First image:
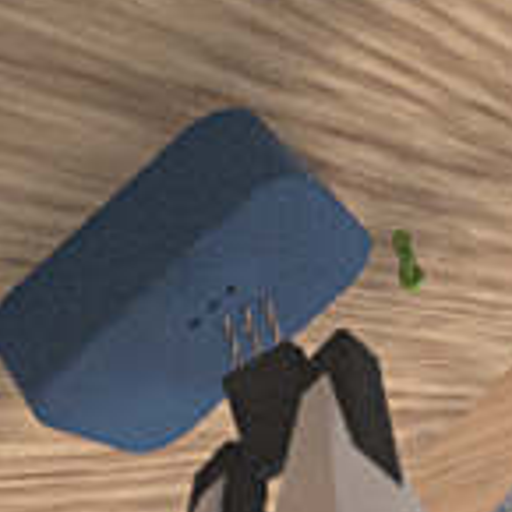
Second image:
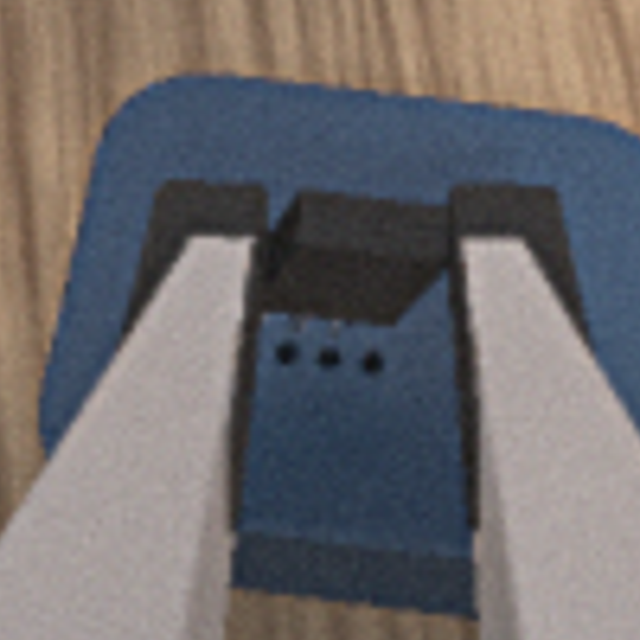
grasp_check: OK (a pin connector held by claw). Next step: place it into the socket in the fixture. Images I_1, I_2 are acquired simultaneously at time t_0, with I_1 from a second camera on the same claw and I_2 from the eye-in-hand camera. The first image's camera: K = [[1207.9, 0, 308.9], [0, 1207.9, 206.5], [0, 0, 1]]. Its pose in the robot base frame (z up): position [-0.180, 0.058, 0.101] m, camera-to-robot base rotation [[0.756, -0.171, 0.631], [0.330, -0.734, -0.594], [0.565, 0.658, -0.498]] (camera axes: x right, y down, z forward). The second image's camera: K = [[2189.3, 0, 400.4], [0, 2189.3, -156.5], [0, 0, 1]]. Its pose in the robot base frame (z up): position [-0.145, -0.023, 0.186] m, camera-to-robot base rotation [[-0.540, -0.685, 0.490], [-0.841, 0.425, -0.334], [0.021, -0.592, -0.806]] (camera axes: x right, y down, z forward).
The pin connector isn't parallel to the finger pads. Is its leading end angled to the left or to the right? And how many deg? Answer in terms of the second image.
left, 16 deg

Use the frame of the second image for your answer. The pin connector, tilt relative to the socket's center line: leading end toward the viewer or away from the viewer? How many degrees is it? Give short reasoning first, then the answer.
Leading end at [293, 327]
20 mm back along its center line: [361, 244]
If it were straight, that would be at [288, 215]
The difference has a component of 26.6 px toward the viewer
At about 12.25 px/mm, that's 26.6 / 12.25 = 2.2 mm
Its tail end leans asin(2.2 / 20) = 6° that way, so its leading end points away from the viewer
Answer: away, 6 deg

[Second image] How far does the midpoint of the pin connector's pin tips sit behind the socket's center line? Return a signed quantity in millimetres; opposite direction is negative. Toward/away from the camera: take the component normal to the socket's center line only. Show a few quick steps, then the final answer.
The second image: leading end at [293, 327], socket at [329, 357]
The first image: leading end at [243, 307], socket at [213, 306]
Let g be the gap along the axis, d the offset away from the second image's camera, and s the offset to the right in the second image
s ≈ -2.9 mm
In the second image it looks 2.5 mm out along the axis: 0.39 g + 0.92 d + 0.02 s = 2.5
In the first image it looks 2.6 mm out along the axis: 0.87 g + 0.45 d + 0.17 s = 2.6
Solving: g = 2.7 mm, d = 1.6 mm
Answer: 1.6

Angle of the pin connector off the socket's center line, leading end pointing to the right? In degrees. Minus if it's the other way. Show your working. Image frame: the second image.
Leading end at [293, 327]
20 mm back along its center line: [361, 244]
If it were straight, that would be at [288, 215]
The difference has a component of 71.4 px to the right
At about 13.47 px/mm, that's 71.4 / 13.47 = 5.3 mm
Its tail end leans asin(5.3 / 20) = 15° that way, so its leading end points to the left
Answer: -15
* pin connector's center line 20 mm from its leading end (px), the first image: [285, 432]
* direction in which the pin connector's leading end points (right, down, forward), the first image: [-0.31, -0.80, 0.52]
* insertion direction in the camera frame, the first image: [-0.56, -0.66, 0.50]
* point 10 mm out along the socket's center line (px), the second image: [328, 306]
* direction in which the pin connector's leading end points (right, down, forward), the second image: [-0.29, 0.49, 0.82]
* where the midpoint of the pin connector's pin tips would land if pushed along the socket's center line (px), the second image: [294, 341]
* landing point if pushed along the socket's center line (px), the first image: [232, 294]
